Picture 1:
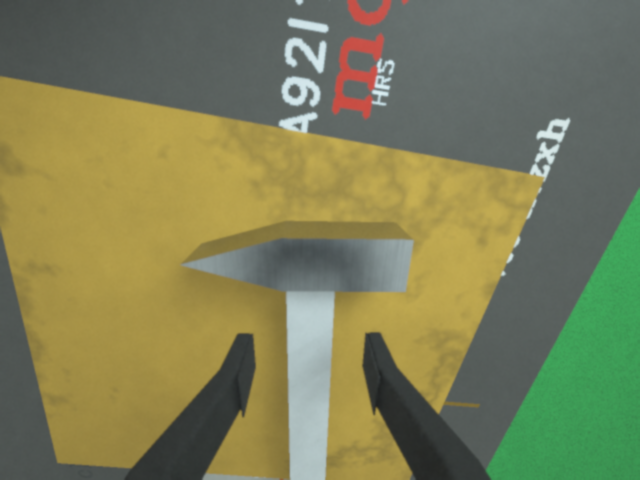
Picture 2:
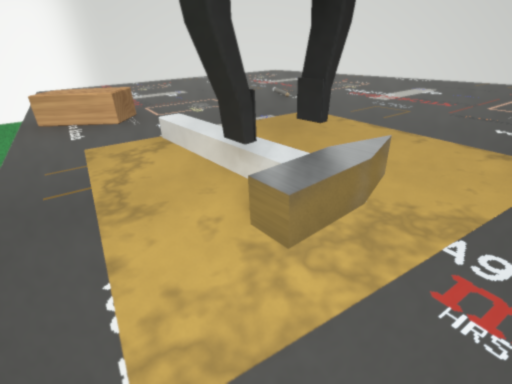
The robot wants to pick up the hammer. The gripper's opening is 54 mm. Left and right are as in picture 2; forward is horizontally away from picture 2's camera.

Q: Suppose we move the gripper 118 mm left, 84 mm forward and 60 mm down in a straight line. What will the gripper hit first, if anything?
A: The hammer
